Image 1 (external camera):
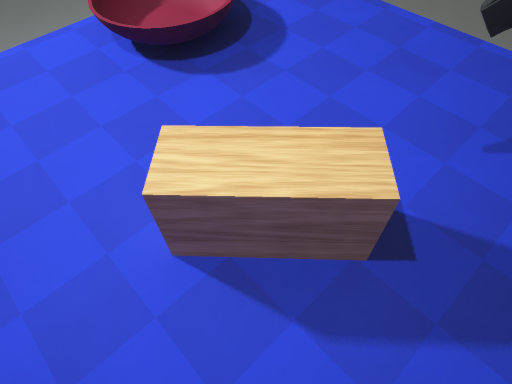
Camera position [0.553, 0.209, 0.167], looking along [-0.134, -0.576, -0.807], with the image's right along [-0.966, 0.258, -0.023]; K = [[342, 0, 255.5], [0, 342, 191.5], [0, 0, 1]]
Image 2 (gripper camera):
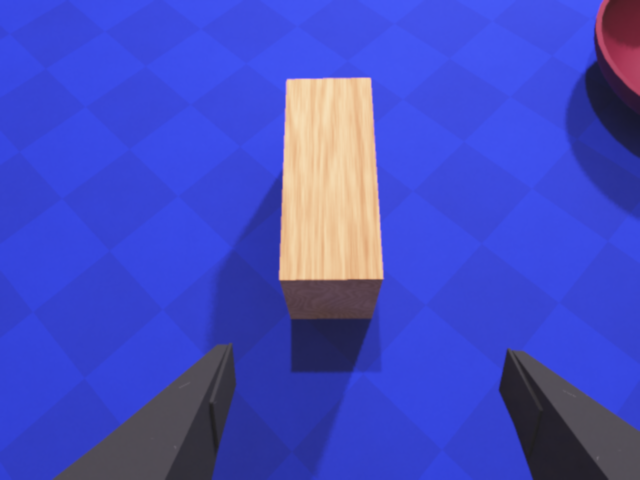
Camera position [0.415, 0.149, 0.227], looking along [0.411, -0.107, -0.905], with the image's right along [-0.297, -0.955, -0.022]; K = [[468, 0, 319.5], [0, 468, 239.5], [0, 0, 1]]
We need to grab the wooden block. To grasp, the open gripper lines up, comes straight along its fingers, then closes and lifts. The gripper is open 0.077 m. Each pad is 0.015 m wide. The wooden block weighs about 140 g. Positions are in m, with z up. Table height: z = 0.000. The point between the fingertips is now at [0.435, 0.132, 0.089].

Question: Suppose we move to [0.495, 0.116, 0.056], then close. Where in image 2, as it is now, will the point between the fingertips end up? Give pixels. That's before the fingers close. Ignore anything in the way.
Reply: [349, 226]

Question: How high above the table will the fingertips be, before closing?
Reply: 0.056 m

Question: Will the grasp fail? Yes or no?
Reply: No

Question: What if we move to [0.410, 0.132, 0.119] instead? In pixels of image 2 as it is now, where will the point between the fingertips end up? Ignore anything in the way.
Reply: [418, 458]

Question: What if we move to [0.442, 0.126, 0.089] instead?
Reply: [378, 336]

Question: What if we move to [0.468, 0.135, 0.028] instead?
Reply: [325, 320]

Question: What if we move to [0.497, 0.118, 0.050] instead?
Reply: [341, 230]

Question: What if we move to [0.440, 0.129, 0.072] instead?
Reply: [367, 359]

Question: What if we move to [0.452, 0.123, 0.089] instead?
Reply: [376, 302]

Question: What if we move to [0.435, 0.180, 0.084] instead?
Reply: [208, 420]
